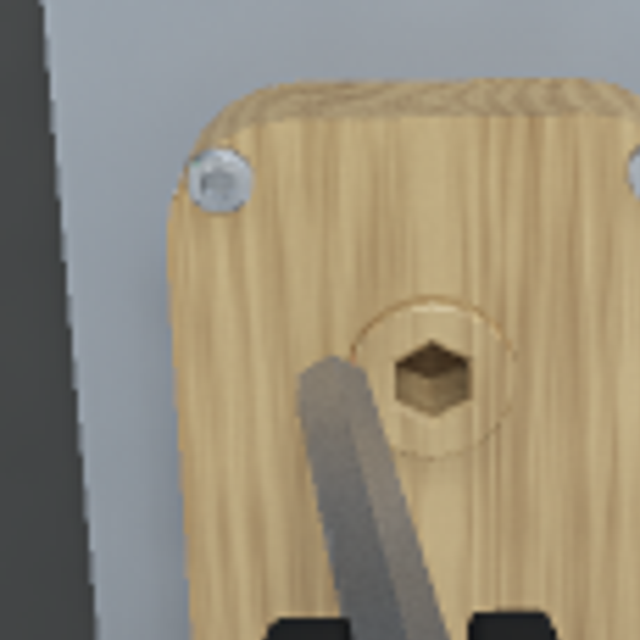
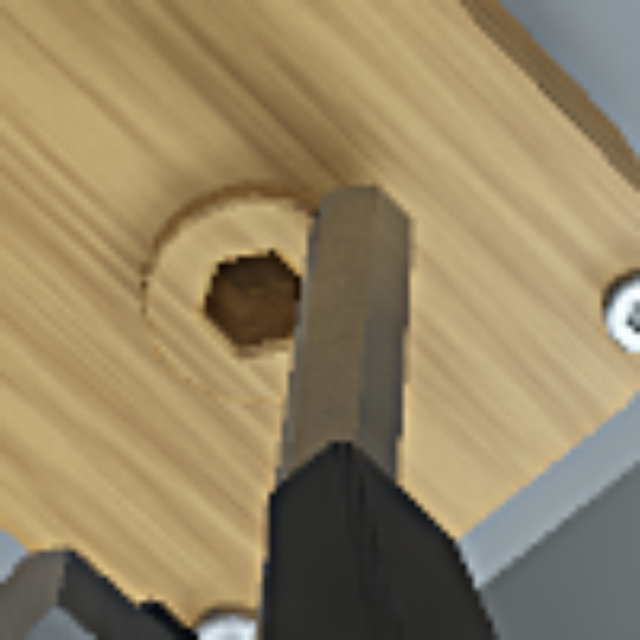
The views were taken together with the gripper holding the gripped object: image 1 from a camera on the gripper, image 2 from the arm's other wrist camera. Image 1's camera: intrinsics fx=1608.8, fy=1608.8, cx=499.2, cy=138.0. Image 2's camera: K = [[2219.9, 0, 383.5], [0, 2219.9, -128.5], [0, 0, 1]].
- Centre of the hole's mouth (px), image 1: (432, 384)
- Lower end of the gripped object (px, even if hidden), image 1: (330, 388)
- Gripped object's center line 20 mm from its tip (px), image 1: (358, 492)
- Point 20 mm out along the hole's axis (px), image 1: (438, 490)
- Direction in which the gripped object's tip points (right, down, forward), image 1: [-0.21, -0.29, 0.93]
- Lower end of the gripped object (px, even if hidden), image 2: (361, 223)
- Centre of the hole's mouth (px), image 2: (257, 303)
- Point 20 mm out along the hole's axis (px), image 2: (260, 461)
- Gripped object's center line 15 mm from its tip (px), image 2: (348, 352)
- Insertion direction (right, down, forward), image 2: [-0.06, -0.30, 0.95]
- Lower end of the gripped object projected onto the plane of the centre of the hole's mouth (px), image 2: (361, 219)
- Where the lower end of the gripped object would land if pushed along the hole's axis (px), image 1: (331, 385)
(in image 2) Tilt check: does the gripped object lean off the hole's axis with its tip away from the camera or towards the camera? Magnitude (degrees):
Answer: 5.6° towards
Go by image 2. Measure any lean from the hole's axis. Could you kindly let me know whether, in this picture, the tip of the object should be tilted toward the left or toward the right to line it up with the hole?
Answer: The tip should be tilted toward the left.
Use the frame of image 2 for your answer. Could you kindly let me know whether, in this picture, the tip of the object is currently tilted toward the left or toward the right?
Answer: The tip is tilted toward the right.
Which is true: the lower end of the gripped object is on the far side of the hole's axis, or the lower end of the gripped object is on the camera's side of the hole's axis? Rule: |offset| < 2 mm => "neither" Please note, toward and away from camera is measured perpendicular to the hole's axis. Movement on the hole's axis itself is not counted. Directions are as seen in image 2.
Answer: Camera's side
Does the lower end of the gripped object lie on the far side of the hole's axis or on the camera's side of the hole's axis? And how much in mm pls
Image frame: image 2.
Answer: 5.9 mm to the camera's side
